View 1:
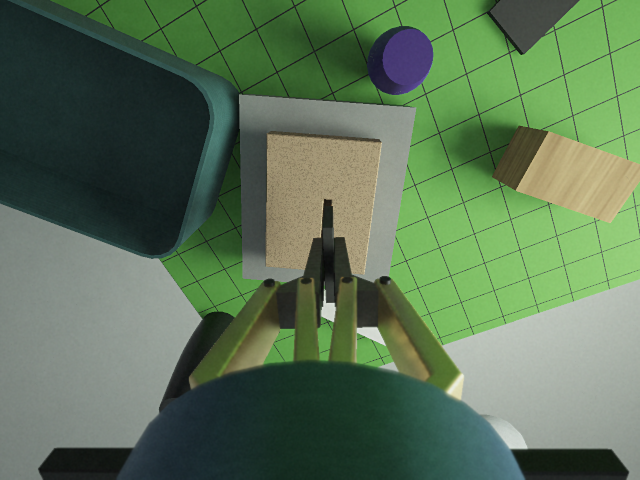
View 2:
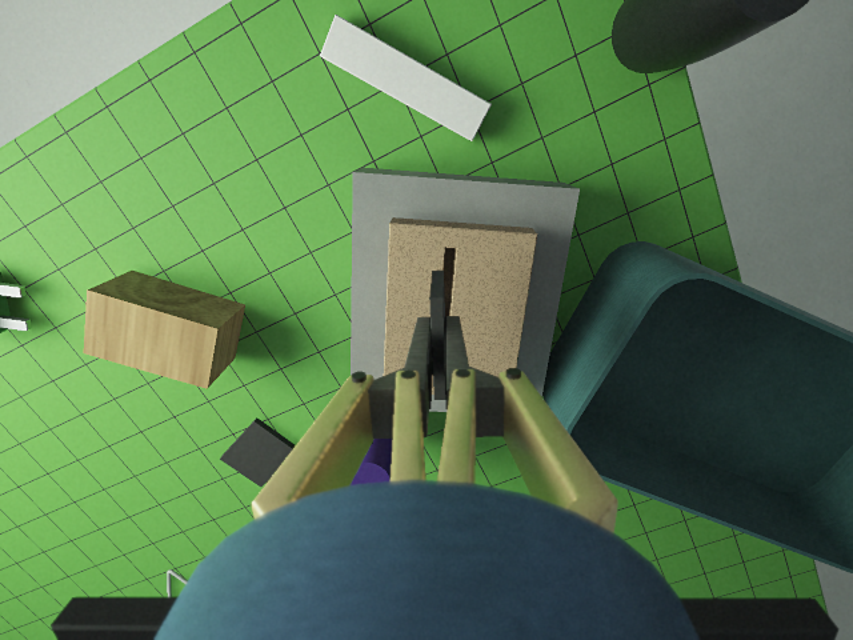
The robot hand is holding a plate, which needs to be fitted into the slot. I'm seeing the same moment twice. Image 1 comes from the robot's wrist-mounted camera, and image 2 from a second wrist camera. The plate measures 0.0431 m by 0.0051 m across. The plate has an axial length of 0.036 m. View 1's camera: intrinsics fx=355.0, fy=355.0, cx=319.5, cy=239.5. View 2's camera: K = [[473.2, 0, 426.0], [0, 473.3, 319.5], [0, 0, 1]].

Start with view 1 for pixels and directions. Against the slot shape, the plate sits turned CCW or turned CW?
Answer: CCW
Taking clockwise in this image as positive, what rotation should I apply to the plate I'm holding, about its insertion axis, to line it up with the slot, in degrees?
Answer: +7°
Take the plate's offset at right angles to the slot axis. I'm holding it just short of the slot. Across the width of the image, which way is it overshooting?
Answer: To the right.
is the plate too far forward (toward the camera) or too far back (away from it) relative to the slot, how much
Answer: too far forward, 3.9 mm
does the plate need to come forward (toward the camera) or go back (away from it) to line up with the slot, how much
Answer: back, 3.9 mm
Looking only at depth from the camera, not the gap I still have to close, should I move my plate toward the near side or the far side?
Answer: Toward the far side.
